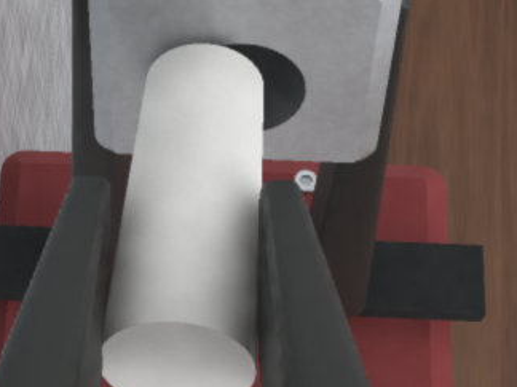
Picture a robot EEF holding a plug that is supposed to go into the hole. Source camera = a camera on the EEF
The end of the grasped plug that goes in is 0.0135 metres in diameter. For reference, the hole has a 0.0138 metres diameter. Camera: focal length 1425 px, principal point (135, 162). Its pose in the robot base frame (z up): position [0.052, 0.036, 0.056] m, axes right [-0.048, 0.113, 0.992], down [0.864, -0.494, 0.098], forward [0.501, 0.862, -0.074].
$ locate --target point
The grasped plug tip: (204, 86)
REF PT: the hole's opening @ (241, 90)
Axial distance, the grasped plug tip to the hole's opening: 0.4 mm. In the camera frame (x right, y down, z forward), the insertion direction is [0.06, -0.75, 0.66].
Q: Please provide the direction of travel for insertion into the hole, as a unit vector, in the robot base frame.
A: [-0.32, 0.95, -0.06]
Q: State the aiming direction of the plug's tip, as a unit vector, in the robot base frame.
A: [-0.32, 0.95, -0.02]
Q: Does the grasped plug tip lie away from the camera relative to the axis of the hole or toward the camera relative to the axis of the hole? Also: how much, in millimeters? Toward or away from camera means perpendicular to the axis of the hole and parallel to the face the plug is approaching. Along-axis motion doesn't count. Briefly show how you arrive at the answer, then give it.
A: Tip at (204, 86), hole at (241, 90)
Gap along the axis ≈ 0.4 mm
Pushed straight in, it lands at (204, 83)
Its miss has a component of 5.5 px toward the camera
Scale that way ≈ 6.56 px/mm
Offset = 5.5 / 6.56 = 0.8 mm
Answer: toward, 0.8 mm
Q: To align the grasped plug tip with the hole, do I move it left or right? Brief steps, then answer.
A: Tip at (204, 86), hole at (241, 90)
Gap along the axis ≈ 0.4 mm
Pushed straight in, it lands at (204, 83)
Its miss has a component of 36.8 px left
Scale that way ≈ 9.36 px/mm
Offset = 36.8 / 9.36 = 3.9 mm
Answer: right
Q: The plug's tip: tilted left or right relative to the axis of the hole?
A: right
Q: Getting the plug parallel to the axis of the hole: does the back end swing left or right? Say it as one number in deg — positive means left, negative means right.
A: -2
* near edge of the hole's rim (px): (243, 43)
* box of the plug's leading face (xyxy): [146, 43, 263, 126]
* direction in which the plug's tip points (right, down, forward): [0.10, -0.75, 0.66]
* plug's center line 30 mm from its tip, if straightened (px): (194, 316)
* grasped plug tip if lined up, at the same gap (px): (241, 92)
